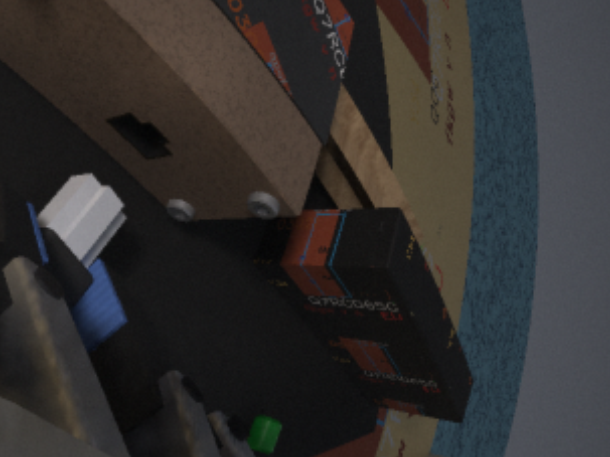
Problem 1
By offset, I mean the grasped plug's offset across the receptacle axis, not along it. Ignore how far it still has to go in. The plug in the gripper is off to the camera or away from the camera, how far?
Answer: Away from the camera, 3.3 mm.
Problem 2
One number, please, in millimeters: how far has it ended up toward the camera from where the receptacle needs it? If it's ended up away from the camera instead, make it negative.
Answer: -3.3 mm
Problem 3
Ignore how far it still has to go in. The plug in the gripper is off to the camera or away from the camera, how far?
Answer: Away from the camera, 3.3 mm.
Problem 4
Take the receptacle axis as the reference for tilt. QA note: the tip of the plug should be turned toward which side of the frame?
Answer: Left
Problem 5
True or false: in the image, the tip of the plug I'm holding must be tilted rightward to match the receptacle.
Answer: False
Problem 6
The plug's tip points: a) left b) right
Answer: b
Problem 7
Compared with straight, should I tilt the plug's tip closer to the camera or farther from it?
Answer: Closer to the camera.
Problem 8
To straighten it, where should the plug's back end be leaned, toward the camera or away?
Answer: It should be leaned away from the camera.
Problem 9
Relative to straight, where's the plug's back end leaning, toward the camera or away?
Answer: It's leaning toward the camera.
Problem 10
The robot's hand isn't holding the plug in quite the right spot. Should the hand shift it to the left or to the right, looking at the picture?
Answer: It should shift it to the right.
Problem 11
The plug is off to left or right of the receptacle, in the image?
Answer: Left
